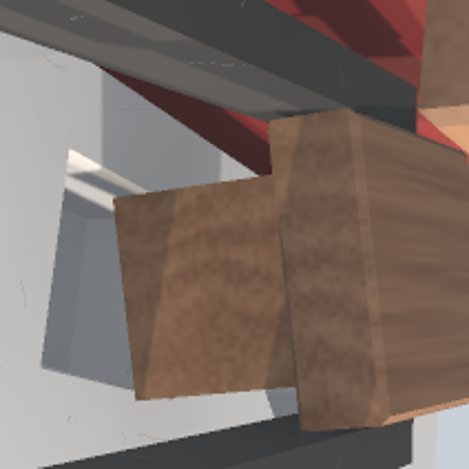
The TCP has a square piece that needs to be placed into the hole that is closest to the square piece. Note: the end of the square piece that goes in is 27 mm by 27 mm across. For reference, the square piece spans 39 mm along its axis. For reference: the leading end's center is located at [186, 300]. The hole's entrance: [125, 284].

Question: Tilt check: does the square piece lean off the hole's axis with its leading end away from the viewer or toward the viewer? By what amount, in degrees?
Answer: 2 degrees away

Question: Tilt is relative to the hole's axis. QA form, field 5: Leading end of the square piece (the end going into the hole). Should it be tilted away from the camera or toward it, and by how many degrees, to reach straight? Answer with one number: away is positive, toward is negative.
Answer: -2°

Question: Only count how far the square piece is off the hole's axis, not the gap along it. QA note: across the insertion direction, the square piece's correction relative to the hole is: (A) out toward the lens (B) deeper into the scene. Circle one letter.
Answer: A

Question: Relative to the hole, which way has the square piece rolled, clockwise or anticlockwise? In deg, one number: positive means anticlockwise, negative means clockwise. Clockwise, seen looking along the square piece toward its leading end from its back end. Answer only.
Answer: 13

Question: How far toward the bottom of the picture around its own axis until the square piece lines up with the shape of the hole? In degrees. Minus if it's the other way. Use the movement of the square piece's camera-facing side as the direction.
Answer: -13

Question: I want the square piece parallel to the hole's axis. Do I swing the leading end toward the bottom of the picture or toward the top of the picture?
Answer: up

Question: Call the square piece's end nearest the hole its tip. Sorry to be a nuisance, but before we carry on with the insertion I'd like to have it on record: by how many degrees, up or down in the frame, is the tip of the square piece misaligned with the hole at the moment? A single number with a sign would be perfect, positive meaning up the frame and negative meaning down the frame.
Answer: -6°
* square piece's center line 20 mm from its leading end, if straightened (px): [313, 300]
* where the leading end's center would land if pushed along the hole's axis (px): [163, 300]

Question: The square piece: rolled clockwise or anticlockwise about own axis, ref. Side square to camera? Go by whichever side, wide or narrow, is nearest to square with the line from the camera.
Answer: clockwise
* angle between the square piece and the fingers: 87 degrees
